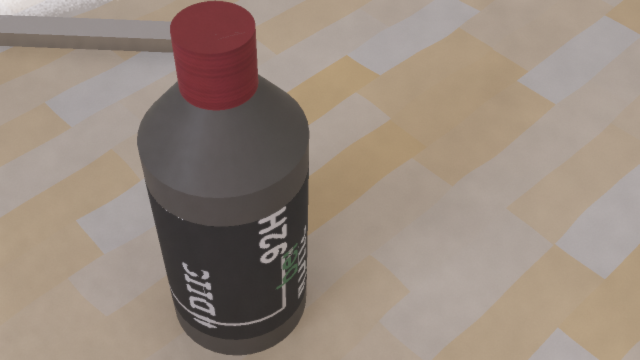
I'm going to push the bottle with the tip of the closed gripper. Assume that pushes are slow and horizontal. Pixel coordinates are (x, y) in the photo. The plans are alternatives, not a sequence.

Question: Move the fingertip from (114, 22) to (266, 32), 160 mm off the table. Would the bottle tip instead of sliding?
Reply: Yes.

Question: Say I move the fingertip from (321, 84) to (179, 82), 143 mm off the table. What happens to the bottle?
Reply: It starts to tip over.
